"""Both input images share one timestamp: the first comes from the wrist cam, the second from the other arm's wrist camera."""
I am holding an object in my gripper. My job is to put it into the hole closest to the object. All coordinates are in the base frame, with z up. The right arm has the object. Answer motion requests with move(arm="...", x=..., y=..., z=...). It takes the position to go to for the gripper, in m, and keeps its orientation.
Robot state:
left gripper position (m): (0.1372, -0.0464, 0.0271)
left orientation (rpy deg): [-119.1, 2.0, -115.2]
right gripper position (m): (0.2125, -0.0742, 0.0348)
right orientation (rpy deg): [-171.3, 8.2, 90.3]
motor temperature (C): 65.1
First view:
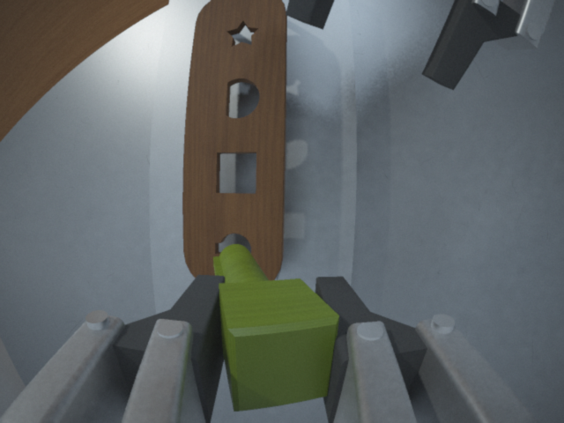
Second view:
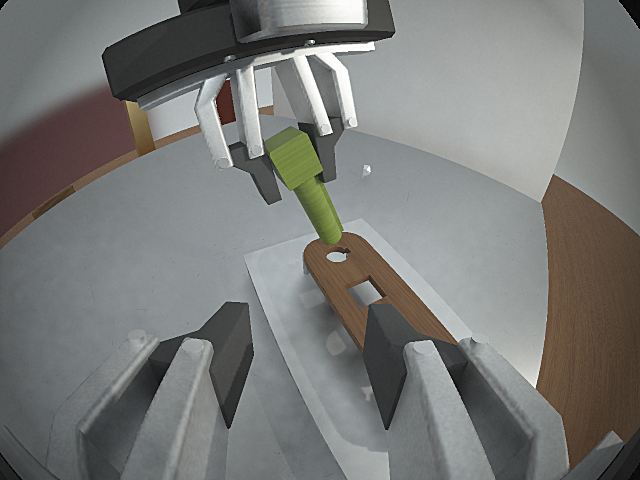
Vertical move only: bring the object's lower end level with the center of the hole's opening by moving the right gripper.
move(arm="right", x=0.2125, y=-0.0742, z=0.0175)
